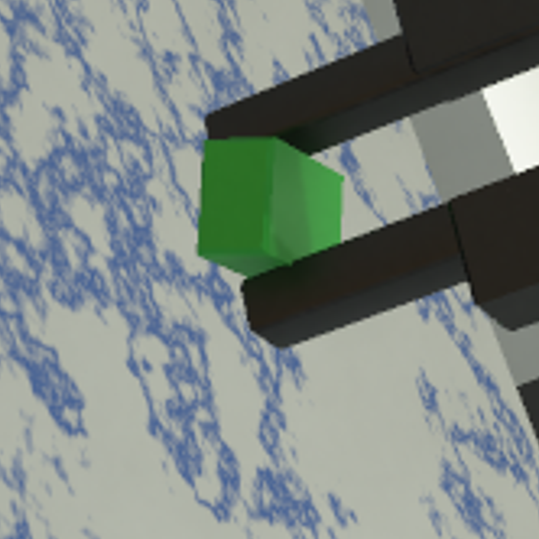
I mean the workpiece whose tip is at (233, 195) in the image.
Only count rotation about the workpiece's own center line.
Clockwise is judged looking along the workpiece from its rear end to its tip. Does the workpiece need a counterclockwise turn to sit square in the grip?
no
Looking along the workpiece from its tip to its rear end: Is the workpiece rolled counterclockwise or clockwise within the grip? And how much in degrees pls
clockwise, 19°
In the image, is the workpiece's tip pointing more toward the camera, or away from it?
toward
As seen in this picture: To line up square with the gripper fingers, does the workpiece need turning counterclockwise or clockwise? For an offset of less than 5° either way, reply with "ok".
counterclockwise
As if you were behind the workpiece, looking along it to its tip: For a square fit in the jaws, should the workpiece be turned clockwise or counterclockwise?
clockwise
